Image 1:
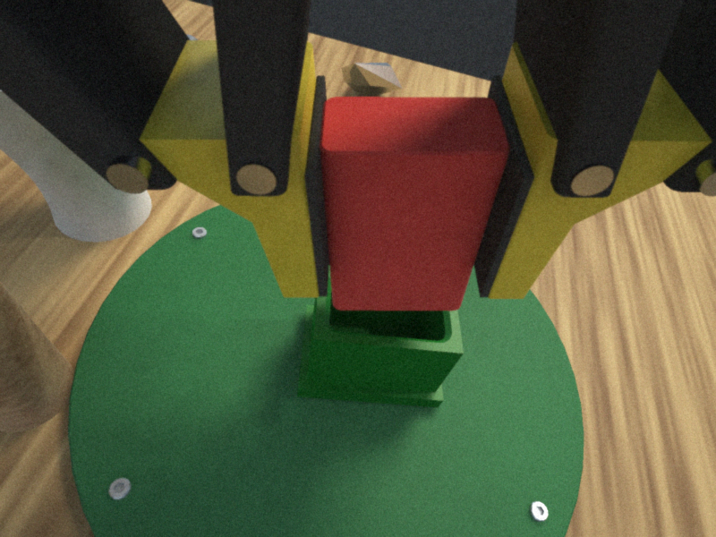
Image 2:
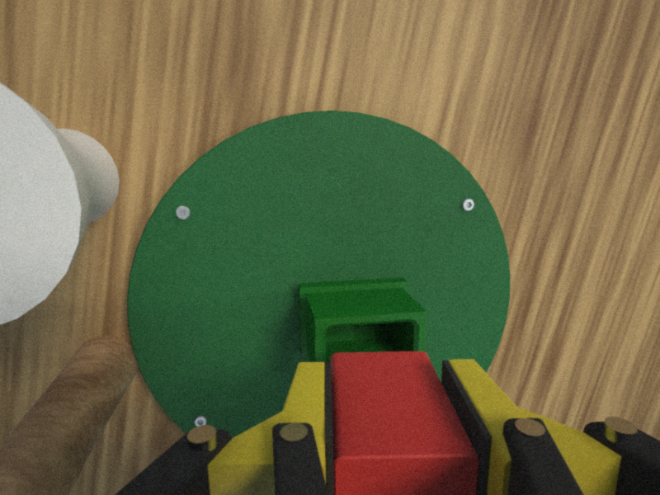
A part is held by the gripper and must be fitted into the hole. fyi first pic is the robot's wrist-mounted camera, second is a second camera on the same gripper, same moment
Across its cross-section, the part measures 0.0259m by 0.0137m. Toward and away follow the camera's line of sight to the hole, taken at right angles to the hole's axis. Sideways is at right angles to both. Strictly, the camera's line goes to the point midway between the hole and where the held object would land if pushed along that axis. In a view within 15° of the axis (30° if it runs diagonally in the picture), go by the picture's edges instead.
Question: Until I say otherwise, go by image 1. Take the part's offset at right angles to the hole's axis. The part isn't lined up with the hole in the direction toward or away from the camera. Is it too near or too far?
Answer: Too near
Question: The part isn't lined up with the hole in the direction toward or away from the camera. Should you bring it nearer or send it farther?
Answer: Farther
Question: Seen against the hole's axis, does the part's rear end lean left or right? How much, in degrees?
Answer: 8.5° left
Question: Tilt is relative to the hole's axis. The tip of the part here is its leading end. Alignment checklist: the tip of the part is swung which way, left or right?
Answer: right
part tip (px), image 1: (395, 283)
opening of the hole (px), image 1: (388, 306)
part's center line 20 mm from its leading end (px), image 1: (402, 216)
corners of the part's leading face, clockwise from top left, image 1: (334, 258), (453, 258), (461, 311), (332, 311)
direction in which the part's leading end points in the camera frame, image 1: [0.00, 0.61, 0.79]
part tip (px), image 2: (378, 374)
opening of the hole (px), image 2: (371, 348)
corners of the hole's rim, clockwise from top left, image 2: (326, 329), (416, 322), (413, 367), (326, 375)
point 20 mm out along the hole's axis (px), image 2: (392, 385)
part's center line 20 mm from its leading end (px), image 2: (390, 421)
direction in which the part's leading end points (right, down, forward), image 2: [-0.01, -0.23, 0.97]
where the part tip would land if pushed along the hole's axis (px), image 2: (368, 354)
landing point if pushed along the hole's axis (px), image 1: (384, 312)
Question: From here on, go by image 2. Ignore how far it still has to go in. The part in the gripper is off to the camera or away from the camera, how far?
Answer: Away from the camera, 1 mm.
